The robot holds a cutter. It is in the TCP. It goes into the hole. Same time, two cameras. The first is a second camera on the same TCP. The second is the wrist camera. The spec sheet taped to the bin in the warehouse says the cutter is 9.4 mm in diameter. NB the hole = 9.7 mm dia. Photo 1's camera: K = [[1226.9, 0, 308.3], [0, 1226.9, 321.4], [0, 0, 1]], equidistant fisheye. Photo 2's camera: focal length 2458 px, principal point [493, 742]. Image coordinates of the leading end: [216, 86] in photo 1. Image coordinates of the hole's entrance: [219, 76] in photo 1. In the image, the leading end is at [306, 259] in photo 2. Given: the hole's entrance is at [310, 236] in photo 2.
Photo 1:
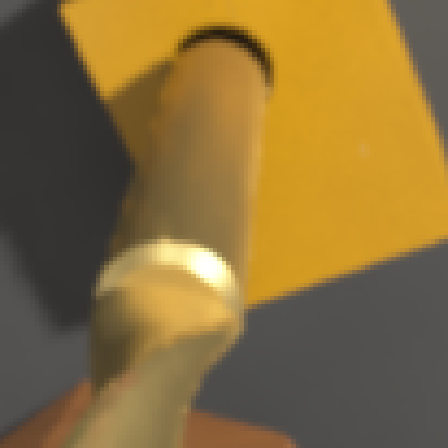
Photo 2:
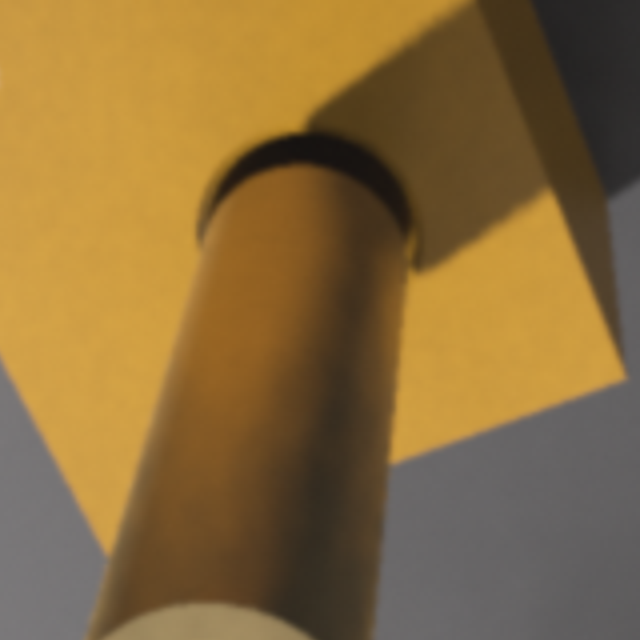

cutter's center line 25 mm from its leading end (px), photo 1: [192, 198]
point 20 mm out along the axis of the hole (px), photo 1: [201, 157]
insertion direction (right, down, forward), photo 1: [0.00, -0.51, 0.86]
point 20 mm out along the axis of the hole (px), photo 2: [276, 412]
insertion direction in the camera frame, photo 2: [0.00, -0.53, 0.85]
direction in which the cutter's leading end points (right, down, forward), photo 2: [0.00, -0.53, 0.85]
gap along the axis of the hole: 2.9 mm
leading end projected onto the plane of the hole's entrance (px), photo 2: [310, 236]
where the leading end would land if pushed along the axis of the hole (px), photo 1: [219, 76]
